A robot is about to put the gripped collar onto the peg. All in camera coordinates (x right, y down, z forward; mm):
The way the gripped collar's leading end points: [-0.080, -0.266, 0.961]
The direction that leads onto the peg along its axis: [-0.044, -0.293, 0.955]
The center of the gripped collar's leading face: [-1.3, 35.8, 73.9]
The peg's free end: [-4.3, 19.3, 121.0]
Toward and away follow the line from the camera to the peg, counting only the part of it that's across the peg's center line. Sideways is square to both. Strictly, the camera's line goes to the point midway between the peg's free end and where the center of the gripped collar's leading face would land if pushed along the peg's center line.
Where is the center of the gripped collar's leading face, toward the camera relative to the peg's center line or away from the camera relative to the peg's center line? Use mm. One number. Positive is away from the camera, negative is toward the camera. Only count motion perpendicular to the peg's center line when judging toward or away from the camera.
2.0

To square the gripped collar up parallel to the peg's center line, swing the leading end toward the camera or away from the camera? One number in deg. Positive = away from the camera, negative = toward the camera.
-2

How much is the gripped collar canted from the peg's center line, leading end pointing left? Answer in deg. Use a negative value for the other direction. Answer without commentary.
2

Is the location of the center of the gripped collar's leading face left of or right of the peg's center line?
Right
